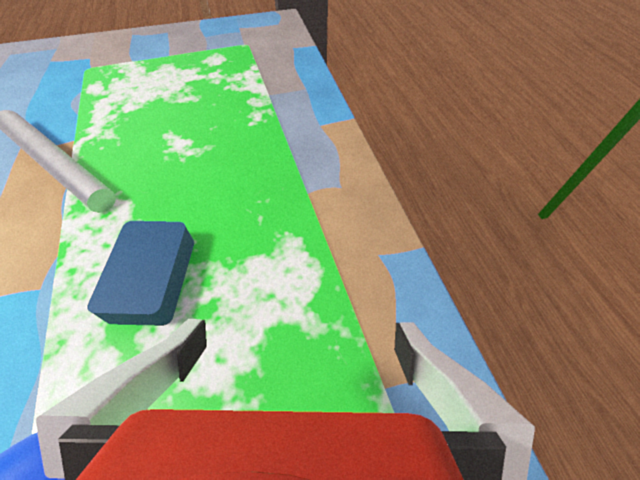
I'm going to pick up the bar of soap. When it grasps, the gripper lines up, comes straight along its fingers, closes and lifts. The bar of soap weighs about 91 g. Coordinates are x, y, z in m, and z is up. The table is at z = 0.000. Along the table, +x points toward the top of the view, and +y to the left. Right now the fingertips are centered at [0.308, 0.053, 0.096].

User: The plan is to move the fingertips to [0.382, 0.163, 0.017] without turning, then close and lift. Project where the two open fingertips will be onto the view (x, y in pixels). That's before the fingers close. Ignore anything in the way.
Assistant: [115, 274] and [227, 275]

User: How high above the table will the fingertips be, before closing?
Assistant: 0.017 m

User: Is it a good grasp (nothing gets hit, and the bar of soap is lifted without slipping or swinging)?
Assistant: No

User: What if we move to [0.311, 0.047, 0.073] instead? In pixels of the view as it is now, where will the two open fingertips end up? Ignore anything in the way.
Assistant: [231, 341] and [397, 344]

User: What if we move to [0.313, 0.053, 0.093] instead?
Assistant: [209, 325] and [392, 328]

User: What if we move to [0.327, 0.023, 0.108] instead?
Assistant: [268, 286] and [456, 289]

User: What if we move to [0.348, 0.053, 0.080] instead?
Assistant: [227, 275] and [381, 277]

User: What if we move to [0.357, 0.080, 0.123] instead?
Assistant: [155, 218] and [338, 221]

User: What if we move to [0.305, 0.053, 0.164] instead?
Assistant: [142, 272] and [438, 276]

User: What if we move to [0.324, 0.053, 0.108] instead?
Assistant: [206, 292] and [395, 294]
